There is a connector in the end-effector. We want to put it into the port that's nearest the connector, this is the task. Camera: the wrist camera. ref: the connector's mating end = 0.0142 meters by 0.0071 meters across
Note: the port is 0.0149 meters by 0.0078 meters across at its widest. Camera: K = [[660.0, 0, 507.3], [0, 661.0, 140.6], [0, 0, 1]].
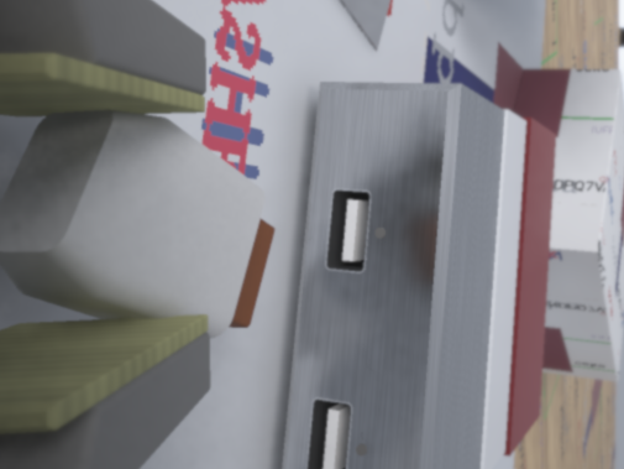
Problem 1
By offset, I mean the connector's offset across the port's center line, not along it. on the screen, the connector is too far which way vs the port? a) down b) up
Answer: a

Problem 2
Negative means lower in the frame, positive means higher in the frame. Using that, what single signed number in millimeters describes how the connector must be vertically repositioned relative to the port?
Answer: +6.0 mm

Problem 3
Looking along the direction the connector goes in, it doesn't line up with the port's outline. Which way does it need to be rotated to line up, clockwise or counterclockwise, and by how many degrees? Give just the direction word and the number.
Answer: clockwise 4

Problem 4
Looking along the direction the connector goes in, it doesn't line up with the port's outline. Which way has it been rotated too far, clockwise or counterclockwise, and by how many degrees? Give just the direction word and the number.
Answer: counterclockwise 4

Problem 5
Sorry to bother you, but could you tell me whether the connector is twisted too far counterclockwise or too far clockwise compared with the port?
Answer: Counterclockwise

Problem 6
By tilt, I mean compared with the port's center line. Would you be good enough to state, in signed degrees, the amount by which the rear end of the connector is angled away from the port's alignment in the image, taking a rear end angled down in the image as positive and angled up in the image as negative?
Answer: -21°

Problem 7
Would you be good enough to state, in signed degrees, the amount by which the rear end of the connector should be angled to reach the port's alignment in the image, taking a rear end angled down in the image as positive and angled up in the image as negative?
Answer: +21°

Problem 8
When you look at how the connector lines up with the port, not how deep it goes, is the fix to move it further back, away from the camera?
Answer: Yes

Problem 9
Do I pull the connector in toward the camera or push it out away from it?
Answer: Push it out away from the camera, 1.3 mm.

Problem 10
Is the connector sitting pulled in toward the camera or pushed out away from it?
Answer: Pulled in toward the camera, 1.3 mm.
